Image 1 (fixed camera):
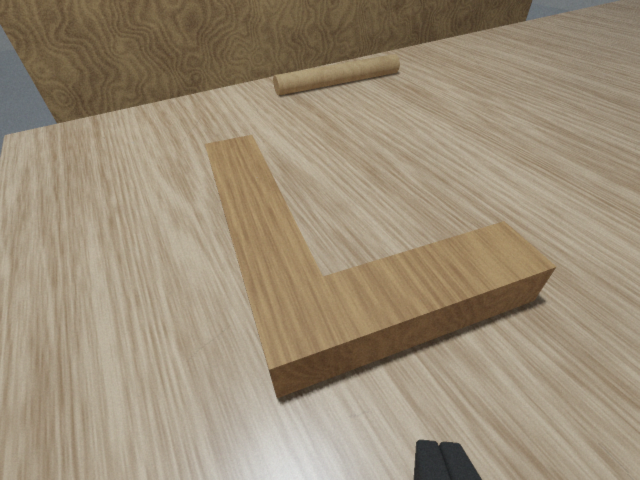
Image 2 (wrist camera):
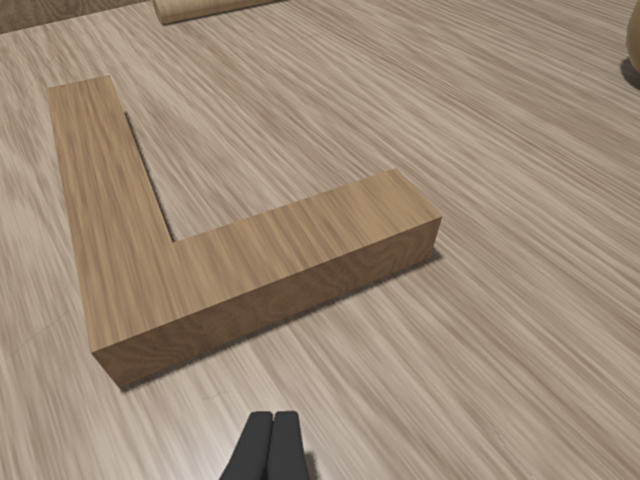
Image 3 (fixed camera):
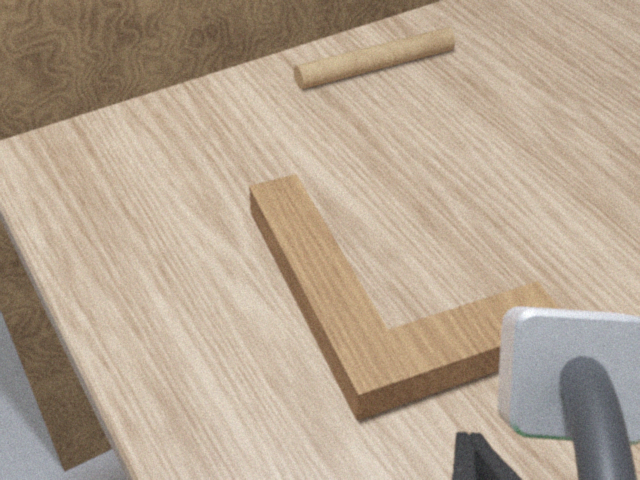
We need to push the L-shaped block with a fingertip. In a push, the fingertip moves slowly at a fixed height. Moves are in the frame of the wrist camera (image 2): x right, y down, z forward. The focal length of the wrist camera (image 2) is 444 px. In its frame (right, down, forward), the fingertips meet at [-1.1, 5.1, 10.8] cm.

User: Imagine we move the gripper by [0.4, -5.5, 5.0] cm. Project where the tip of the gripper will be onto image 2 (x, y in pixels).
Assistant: [300, 228]

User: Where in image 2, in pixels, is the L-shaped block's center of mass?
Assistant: [179, 213]

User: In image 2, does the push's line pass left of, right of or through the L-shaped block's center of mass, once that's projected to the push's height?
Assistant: Right of it

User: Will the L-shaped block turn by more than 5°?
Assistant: Yes.
